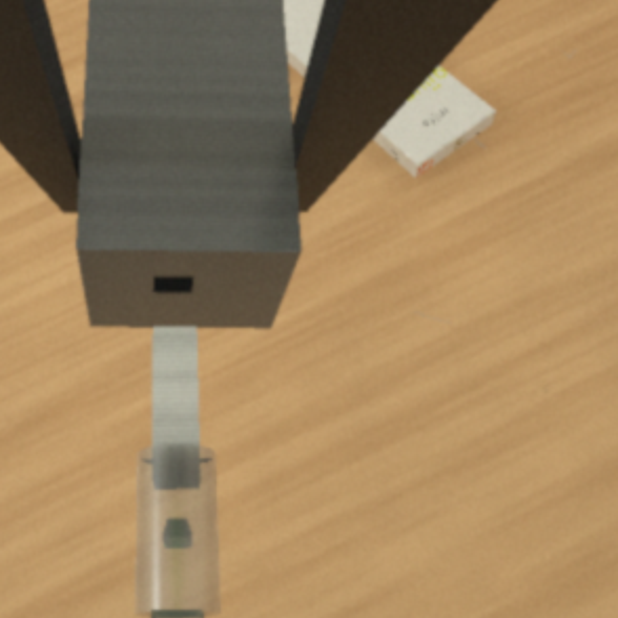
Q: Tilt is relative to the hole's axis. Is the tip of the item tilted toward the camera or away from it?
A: away
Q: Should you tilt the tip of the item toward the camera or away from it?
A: toward
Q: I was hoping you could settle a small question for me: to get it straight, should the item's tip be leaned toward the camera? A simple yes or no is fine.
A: Yes
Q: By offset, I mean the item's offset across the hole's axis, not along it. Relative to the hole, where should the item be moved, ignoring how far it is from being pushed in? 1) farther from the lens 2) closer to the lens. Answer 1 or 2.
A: 1
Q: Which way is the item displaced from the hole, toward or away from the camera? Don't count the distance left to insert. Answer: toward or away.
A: toward
